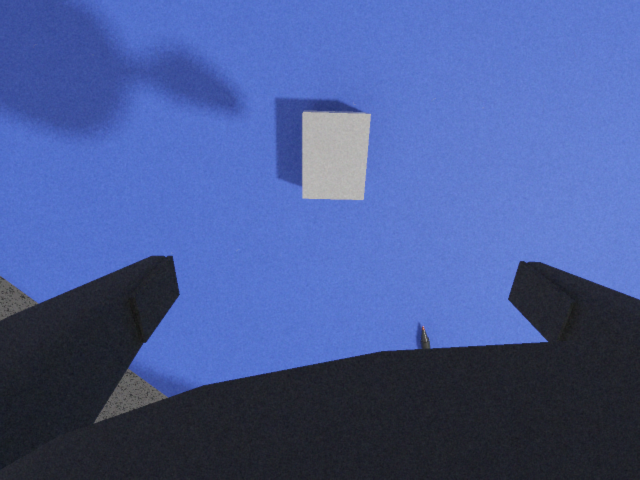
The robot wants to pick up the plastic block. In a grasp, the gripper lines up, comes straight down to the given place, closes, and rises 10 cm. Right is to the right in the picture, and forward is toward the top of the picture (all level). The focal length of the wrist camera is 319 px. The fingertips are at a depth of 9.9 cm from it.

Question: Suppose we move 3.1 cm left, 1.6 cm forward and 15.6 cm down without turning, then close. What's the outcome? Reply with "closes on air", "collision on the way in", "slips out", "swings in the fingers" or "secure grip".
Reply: collision on the way in

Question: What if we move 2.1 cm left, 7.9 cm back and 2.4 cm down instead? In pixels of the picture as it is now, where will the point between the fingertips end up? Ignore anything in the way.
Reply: [293, 394]

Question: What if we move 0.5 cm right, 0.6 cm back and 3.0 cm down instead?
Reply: [352, 252]

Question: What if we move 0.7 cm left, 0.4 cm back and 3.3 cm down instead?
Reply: [321, 244]

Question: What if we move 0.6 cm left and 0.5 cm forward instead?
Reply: [328, 263]
